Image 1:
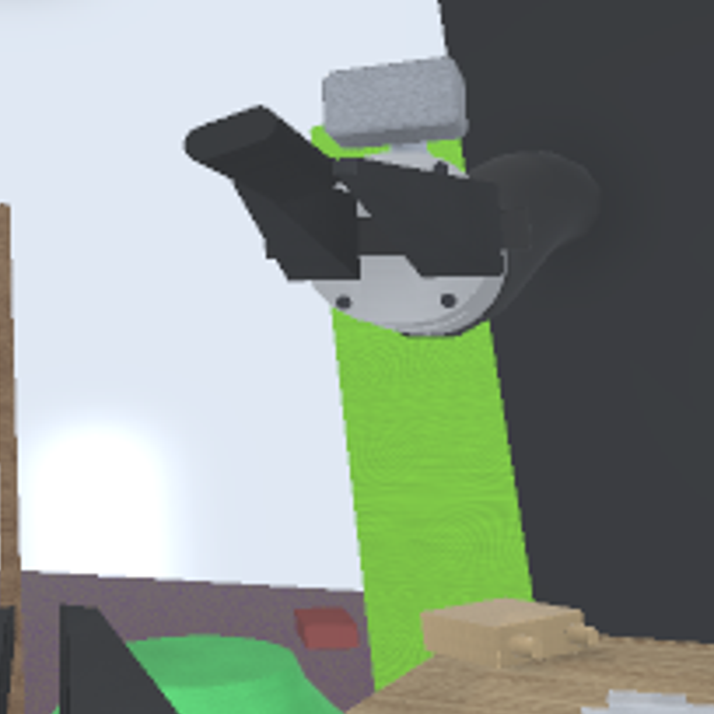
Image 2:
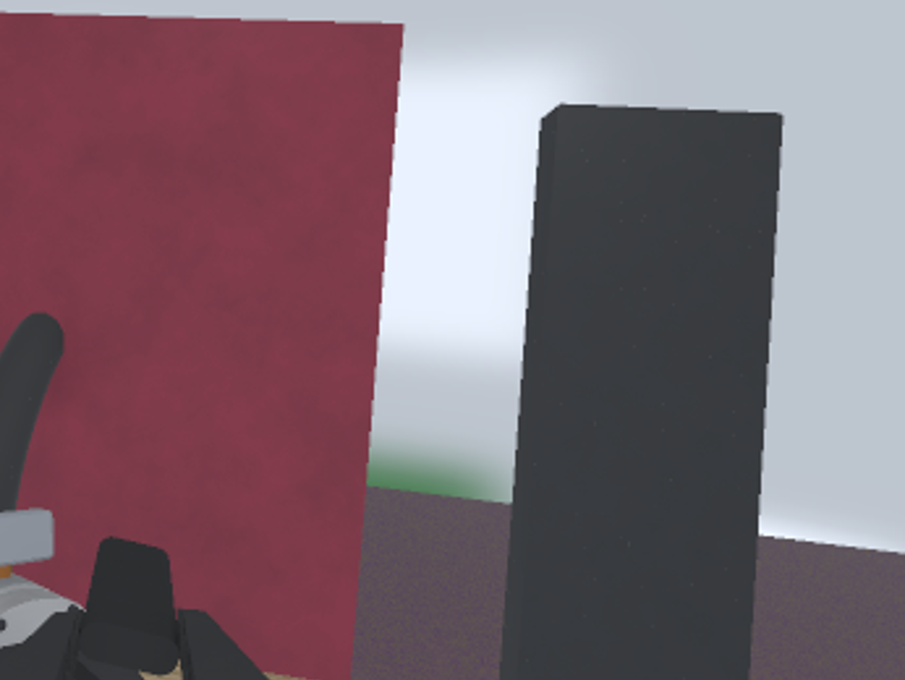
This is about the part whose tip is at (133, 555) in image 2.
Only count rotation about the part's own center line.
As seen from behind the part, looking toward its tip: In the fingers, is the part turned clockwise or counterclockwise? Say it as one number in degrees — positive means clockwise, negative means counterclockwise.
14

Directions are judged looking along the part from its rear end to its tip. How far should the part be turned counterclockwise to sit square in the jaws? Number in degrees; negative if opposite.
14

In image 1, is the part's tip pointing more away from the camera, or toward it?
toward
